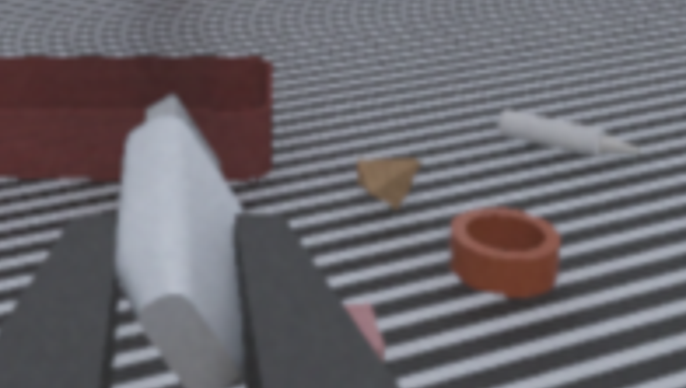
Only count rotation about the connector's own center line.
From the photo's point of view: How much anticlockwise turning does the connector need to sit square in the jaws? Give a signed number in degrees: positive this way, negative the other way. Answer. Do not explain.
-31.7
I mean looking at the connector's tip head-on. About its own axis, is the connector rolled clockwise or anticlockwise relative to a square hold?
Clockwise
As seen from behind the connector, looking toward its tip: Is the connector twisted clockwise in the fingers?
No
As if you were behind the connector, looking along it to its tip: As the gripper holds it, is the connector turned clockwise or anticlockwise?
Anticlockwise
